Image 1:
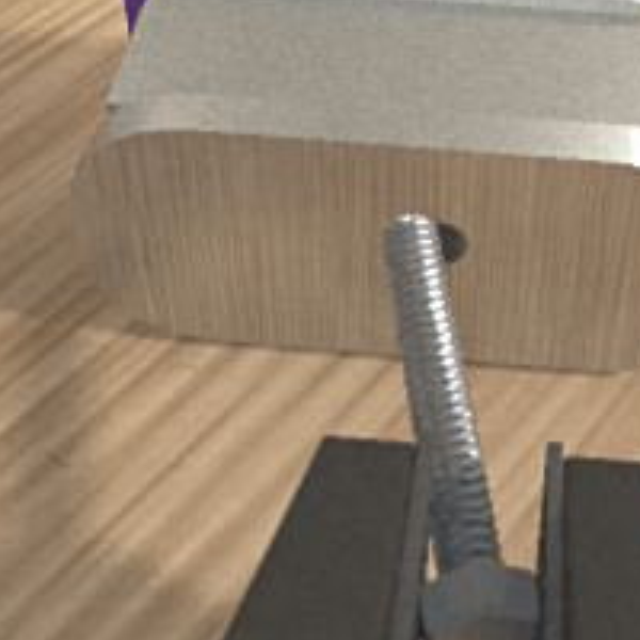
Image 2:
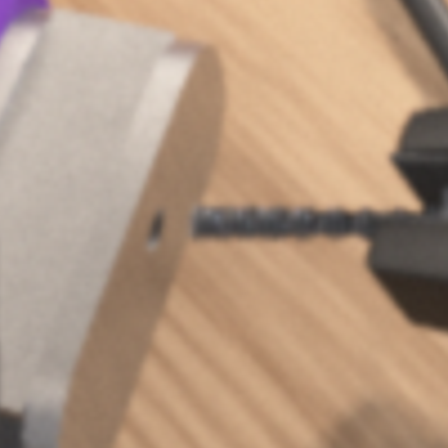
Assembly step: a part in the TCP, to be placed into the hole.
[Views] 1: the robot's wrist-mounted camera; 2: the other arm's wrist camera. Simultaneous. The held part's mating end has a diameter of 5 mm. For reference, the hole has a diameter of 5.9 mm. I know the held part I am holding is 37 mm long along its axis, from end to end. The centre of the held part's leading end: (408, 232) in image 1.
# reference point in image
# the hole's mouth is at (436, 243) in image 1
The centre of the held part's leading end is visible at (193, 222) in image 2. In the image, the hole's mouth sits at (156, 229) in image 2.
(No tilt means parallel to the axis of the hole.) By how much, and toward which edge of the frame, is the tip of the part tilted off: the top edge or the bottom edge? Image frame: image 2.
13° toward the bottom edge
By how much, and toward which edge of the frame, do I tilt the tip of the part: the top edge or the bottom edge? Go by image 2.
13° toward the top edge
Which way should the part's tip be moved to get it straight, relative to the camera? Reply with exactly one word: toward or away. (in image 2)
away
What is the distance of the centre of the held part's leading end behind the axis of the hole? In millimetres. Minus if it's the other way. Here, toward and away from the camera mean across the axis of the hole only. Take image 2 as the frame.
-9.5
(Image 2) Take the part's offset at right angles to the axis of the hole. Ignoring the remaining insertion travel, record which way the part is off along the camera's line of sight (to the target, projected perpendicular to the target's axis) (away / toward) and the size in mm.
Toward, 9.5 mm
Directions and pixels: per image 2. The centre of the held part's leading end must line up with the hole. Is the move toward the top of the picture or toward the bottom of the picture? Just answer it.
down
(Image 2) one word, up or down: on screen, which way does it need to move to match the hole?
down
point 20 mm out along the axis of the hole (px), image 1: (415, 423)
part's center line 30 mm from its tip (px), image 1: (466, 549)
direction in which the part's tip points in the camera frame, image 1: [-0.16, -0.64, 0.75]
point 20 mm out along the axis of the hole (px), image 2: (293, 261)
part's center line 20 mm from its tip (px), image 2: (343, 223)
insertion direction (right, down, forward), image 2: [-0.96, -0.17, 0.23]
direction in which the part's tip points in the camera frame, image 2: [-1.00, 0.01, 0.07]
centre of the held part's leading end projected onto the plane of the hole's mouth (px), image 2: (141, 210)
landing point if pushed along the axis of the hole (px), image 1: (417, 170)
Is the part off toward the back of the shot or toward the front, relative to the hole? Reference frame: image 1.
Toward the front
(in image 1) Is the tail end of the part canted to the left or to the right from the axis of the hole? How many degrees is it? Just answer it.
right, 14°
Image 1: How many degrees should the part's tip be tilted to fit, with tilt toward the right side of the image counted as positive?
14°
